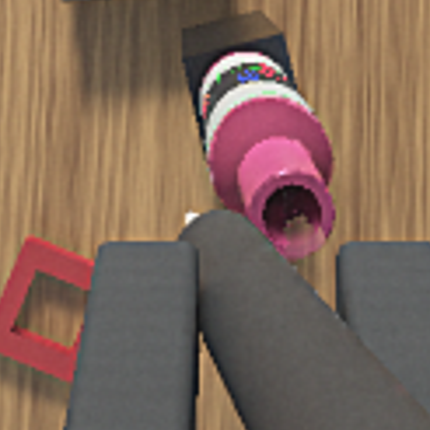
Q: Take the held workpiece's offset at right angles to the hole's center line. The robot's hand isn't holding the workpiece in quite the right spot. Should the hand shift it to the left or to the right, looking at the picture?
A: It should shift it to the right.

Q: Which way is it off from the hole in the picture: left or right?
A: Left

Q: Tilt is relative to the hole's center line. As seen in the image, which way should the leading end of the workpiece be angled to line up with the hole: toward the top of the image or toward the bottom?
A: top

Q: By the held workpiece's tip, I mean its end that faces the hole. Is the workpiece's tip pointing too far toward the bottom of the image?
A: Yes

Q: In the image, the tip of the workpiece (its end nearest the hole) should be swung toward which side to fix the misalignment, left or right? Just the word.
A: right

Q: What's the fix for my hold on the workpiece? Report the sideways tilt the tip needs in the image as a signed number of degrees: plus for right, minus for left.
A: 7°
